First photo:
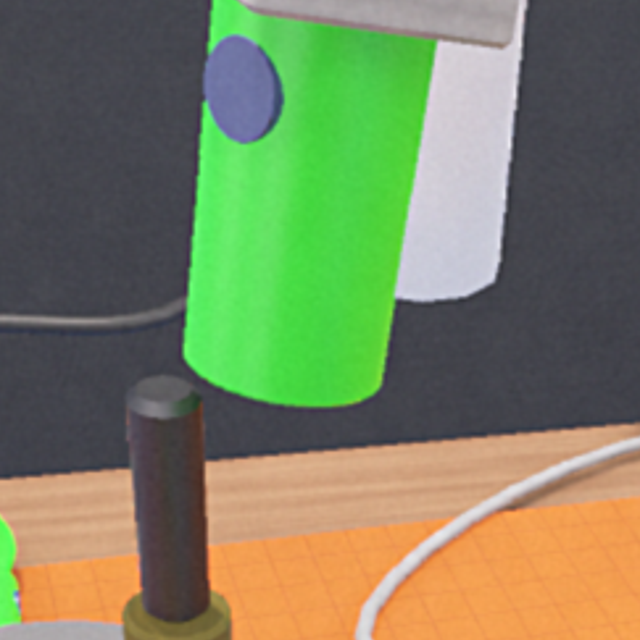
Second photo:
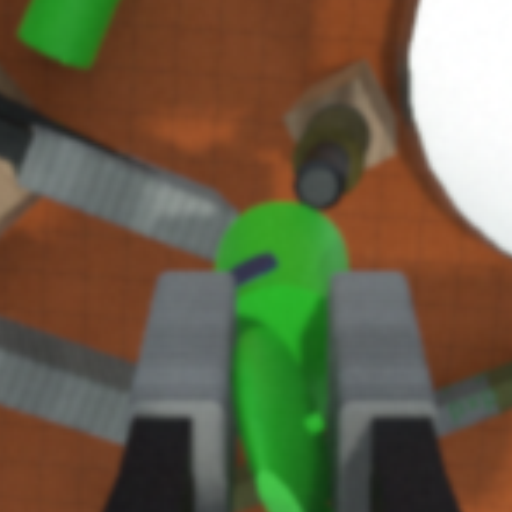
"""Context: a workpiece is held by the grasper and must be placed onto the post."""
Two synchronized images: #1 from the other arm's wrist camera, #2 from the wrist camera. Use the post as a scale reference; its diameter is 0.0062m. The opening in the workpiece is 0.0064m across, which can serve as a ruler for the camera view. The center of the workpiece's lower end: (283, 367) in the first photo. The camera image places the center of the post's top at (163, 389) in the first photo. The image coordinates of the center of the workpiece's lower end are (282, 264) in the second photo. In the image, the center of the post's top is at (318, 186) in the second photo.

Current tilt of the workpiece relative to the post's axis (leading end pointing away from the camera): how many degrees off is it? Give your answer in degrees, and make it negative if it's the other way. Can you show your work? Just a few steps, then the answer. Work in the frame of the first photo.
If it were straight, the workpiece would be seen about 62° from end-on
It's seen about 69° from end-on
Its rear end leans 69 - 62 = 7° away from the camera, so its leading end points toward the camera
Final answer: -7

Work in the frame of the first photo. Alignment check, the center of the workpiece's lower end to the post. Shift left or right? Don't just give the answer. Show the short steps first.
Leading end at (283, 367), post at (163, 389)
Gap along the axis ≈ 3.0 mm
Pushed straight on, it lands at (283, 400)
Its miss has a component of 119.9 px right
Scale that way ≈ 12.47 px/mm
Offset = 119.9 / 12.47 = 9.6 mm
Final answer: left

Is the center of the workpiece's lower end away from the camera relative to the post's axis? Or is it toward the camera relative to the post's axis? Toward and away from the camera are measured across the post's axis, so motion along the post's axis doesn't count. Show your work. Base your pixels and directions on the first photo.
Leading end at (283, 367), post at (163, 389)
Gap along the axis ≈ 3.0 mm
Pushed straight on, it lands at (283, 400)
Its miss has a component of 10.6 px toward the camera
Scale that way ≈ 6.14 px/mm
Offset = 10.6 / 6.14 = 1.7 mm
Final answer: toward

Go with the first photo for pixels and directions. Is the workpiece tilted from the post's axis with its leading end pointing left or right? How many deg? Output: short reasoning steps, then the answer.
Leading end at (283, 367)
20 mm back along its center line: (316, 107)
If it were straight, that would be at (283, 113)
The difference has a component of 34.9 px right
At about 14.0 px/mm, that's 34.9 / 14.0 = 2.5 mm
Its rear end leans asin(2.5 / 20) = 7° that way, so its leading end points left
Final answer: left, 7 degrees
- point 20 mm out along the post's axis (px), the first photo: (148, 140)
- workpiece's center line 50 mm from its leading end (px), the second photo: (282, 466)
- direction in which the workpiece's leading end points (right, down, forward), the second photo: [0.00, -0.41, 0.91]
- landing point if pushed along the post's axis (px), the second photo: (284, 259)

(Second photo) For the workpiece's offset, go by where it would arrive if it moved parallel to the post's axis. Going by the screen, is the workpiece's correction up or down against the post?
The correction is up on the screen.

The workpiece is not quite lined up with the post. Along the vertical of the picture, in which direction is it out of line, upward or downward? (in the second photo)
Downward

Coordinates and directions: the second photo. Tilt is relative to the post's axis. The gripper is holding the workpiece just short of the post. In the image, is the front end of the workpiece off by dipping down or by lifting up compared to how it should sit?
up

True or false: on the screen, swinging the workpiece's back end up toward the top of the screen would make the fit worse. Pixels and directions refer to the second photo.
False

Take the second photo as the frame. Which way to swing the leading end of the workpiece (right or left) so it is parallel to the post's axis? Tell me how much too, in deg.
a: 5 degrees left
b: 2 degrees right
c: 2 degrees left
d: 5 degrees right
d

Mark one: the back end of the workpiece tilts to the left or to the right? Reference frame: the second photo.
right

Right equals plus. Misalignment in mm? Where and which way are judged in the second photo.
-4.1 mm

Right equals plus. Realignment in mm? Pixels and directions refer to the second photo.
4.1 mm
